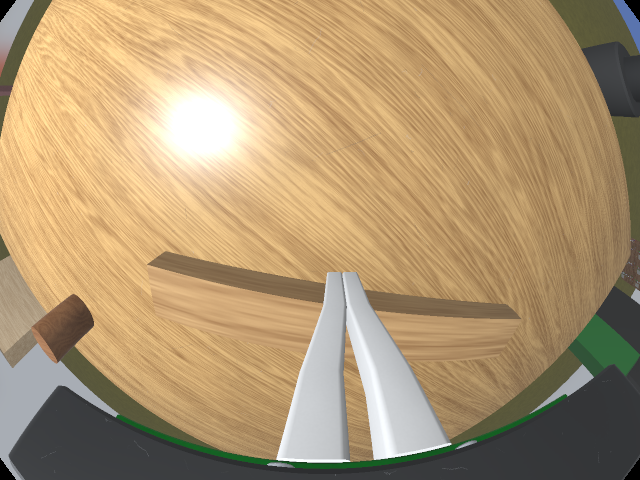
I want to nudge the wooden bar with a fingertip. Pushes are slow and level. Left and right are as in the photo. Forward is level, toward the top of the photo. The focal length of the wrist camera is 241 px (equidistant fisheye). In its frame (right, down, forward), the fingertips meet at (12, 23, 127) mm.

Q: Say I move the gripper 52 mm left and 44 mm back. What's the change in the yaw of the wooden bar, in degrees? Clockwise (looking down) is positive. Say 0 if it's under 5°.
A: -19

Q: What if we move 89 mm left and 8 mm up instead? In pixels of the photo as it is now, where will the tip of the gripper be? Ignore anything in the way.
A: (184, 283)

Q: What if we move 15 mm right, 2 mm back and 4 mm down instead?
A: (368, 281)
